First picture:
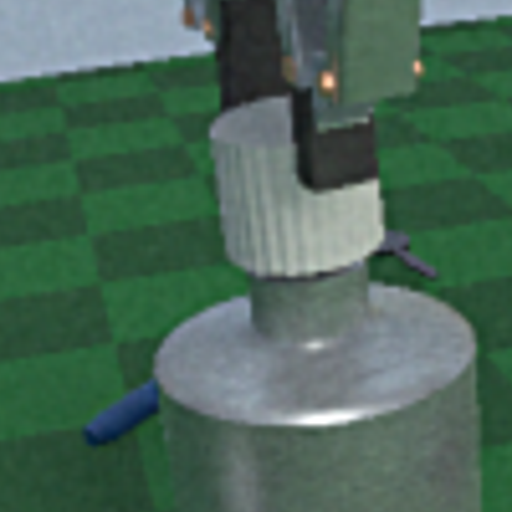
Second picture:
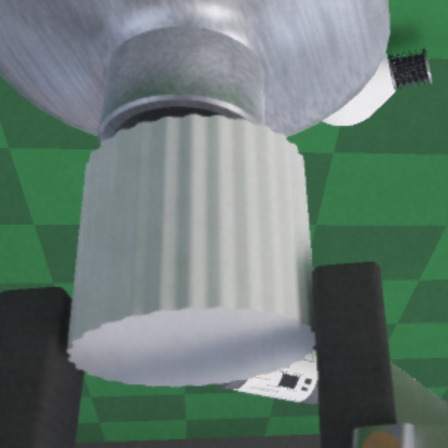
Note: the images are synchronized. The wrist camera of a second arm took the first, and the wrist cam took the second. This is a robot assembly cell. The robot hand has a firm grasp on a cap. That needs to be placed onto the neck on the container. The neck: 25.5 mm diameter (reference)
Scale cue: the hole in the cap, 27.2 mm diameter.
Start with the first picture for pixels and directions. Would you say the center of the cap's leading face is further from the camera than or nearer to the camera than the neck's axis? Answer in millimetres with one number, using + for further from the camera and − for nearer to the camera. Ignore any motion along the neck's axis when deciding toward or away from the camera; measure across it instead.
-3
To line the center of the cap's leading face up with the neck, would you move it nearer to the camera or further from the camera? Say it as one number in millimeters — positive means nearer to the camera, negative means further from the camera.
-3
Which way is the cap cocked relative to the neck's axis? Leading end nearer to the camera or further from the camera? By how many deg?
Further, 2 deg
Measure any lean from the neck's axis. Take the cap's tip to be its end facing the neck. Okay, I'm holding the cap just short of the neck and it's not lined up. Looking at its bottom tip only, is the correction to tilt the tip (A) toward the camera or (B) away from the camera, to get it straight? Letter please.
A
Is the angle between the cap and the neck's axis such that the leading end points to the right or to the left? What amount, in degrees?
Right, 1 deg
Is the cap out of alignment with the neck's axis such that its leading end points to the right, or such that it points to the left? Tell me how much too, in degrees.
Right, 1 deg
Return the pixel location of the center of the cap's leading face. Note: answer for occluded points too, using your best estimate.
(304, 241)
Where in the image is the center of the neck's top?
(305, 258)
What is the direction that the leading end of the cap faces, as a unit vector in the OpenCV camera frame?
[0.08, 0.92, 0.38]
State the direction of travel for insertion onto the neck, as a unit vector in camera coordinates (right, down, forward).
[0.06, 0.94, 0.33]
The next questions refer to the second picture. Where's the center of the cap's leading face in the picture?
(197, 172)
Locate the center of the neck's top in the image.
(182, 145)
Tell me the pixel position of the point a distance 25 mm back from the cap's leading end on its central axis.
(196, 339)
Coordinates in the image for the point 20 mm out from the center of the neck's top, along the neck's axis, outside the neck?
(174, 267)
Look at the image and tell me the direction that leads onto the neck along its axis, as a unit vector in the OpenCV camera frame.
[-0.07, -0.77, 0.63]
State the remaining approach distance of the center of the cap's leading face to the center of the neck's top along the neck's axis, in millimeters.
5 mm
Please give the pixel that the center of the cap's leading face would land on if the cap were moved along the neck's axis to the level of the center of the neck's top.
(198, 147)
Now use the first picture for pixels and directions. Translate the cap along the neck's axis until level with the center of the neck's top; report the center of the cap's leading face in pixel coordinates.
(306, 262)
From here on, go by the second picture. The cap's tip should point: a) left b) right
b
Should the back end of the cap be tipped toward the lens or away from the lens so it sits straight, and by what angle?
Toward the lens, 2°
